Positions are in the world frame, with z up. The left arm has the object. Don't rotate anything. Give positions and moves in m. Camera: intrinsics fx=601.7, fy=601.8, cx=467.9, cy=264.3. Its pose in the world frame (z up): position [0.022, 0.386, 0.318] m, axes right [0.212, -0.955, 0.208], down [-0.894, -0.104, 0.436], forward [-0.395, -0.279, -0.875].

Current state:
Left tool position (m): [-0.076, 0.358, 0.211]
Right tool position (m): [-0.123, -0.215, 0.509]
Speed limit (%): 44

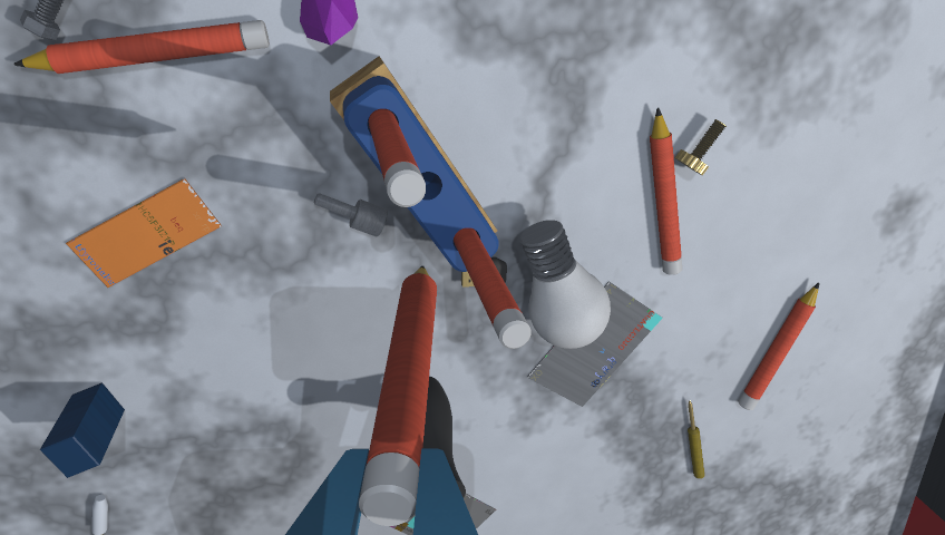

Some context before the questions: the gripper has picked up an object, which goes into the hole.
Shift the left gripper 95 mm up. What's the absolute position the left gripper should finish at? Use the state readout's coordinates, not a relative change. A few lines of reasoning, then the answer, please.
Now at [-0.076, 0.358, 0.211]
Move by [0.000, 0.000, 0.095]
x: -0.076 + 0.000 = -0.076
y: 0.358 + 0.000 = 0.358
z: 0.211 + 0.095 = 0.306
Final answer: [-0.076, 0.358, 0.306]
